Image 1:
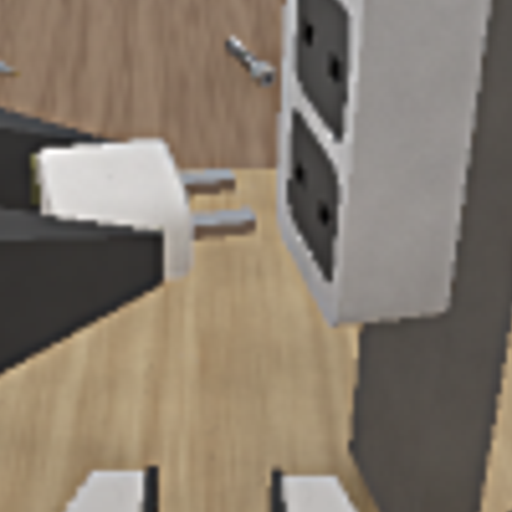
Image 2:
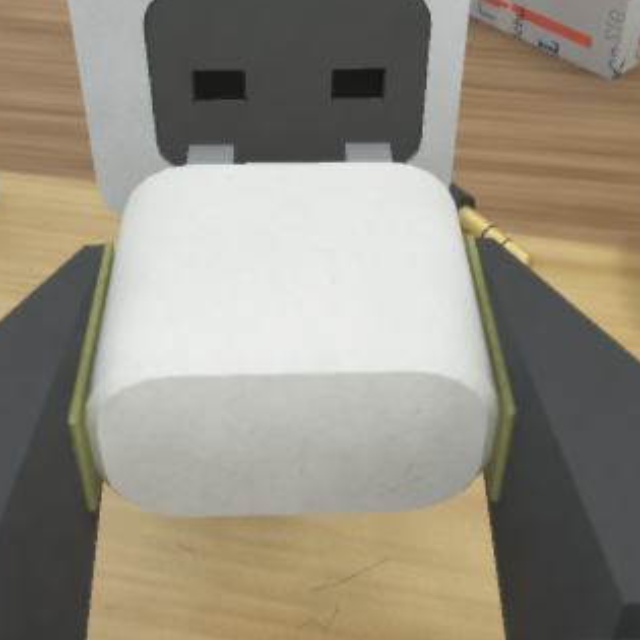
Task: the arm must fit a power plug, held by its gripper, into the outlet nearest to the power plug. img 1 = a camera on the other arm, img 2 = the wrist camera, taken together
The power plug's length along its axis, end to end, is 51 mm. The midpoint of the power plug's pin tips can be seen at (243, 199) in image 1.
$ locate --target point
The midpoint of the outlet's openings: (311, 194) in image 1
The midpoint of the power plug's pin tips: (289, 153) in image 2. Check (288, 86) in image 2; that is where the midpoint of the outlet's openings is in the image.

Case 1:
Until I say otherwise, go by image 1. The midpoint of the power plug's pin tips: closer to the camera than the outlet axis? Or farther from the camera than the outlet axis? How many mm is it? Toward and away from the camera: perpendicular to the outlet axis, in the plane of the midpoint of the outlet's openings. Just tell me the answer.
0 mm
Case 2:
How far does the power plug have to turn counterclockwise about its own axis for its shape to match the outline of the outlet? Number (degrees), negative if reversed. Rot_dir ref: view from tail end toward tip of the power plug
0.0
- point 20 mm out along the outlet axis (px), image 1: (238, 201)
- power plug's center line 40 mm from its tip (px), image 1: (92, 214)
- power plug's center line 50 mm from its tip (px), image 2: (293, 439)
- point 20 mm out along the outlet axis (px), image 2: (289, 161)
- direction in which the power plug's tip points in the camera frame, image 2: [-0.03, -0.60, 0.80]
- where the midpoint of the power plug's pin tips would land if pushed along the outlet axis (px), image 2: (288, 83)
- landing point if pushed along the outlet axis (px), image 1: (311, 192)
